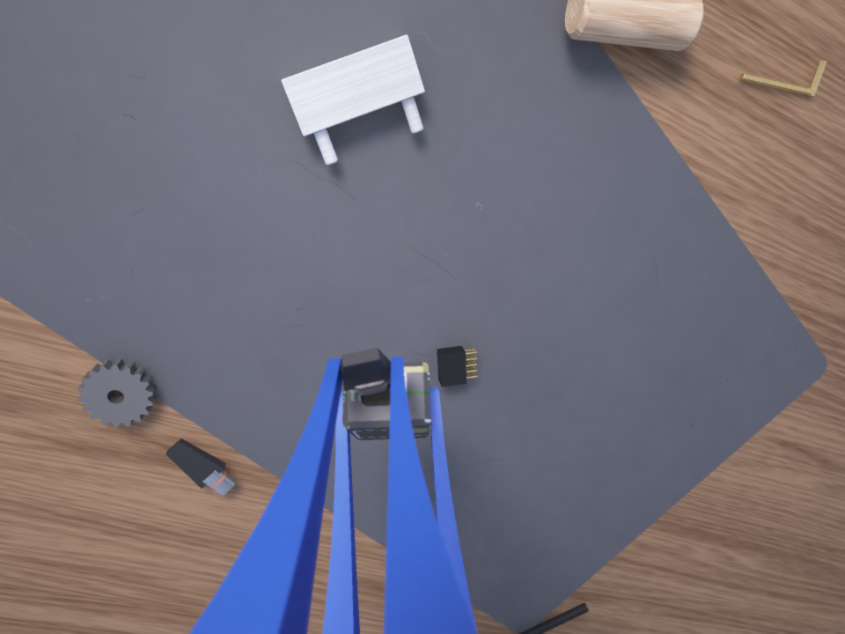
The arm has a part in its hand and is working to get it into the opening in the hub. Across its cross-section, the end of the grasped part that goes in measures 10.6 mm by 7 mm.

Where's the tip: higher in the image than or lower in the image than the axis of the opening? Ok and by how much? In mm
Higher, 3.6 mm
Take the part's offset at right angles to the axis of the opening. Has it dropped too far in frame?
No
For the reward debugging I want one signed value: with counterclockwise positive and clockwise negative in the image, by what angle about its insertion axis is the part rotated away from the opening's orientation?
10°
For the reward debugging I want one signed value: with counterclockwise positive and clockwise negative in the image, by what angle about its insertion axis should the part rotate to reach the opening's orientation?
-10°
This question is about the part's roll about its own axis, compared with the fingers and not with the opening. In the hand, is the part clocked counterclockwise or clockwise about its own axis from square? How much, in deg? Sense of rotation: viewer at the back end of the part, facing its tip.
Counterclockwise, 10°
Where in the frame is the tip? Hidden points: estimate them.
(371, 383)
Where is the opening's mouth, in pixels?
(377, 394)
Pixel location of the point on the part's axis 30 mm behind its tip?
(363, 362)
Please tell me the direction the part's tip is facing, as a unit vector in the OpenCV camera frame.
[-0.01, 0.31, 0.95]
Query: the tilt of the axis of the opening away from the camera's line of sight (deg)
11°
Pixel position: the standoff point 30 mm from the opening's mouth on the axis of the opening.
(370, 375)
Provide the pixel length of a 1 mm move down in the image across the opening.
3.0
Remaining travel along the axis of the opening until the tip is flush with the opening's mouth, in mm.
Hard to tell from nearly end-on: roughly 0 to 14 mm. A side view would help.
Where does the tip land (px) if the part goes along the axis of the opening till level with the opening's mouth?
(371, 383)
